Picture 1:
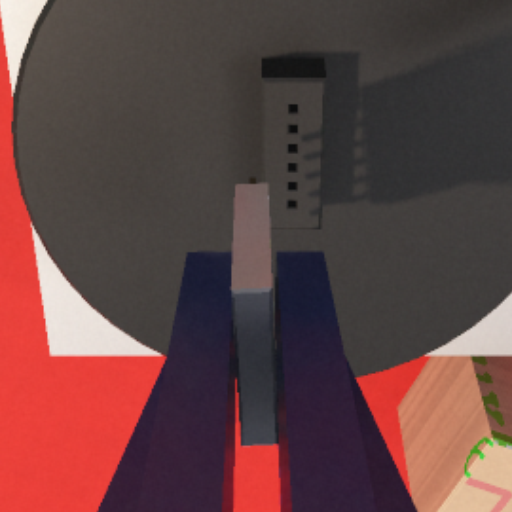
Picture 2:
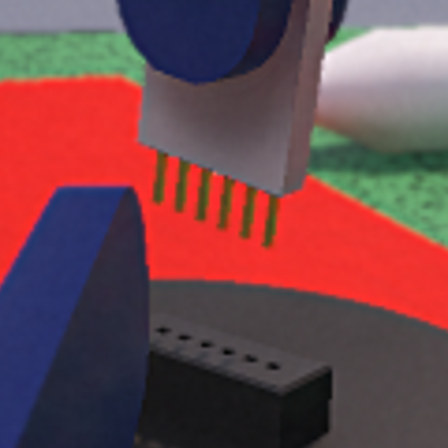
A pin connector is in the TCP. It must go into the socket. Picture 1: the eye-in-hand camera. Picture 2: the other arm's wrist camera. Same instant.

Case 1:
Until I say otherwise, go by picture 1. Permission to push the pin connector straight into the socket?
No. Tilt the pin connector's tail end 7° further from the camera, pivoting on its tip. Roll it 2° clockwise, as seen from its tail end. Move the pin connector 5 mm to the right and 5 mm nearer to the camera. Then push it straight in.
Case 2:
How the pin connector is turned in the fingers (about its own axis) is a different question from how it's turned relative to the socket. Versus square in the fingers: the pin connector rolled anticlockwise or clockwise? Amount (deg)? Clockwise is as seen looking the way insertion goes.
Anticlockwise, 2°
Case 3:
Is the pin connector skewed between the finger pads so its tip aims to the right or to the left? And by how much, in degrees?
0°
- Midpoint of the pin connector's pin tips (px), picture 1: (255, 232)
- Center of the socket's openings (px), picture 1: (292, 158)
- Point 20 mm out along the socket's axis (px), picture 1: (296, 243)
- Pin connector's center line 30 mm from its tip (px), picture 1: (255, 363)
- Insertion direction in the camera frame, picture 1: [0.00, -0.56, 0.83]
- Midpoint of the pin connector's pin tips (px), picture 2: (211, 224)
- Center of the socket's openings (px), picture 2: (217, 347)
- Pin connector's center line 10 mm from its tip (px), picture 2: (224, 121)
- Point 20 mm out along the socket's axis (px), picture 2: (224, 130)
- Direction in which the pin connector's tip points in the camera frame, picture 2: [-0.17, 0.91, 0.38]
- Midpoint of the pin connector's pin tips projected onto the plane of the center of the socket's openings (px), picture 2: (208, 322)
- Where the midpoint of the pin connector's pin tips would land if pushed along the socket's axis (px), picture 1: (255, 193)
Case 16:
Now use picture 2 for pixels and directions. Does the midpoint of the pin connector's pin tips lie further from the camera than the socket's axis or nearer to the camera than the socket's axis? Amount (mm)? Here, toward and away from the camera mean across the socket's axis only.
Further, 6 mm
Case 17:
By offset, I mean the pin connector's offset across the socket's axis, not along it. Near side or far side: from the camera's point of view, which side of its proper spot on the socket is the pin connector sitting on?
Far side
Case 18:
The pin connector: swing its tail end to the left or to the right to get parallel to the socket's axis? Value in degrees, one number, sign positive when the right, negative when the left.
-5
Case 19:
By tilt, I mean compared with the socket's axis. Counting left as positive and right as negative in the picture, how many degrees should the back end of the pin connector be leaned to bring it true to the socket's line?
5°
